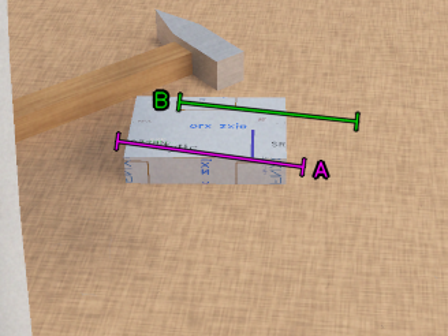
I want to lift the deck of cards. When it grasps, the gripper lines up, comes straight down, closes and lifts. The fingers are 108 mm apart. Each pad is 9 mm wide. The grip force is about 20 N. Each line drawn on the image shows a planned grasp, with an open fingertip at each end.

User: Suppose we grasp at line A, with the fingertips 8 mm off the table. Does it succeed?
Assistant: Yes
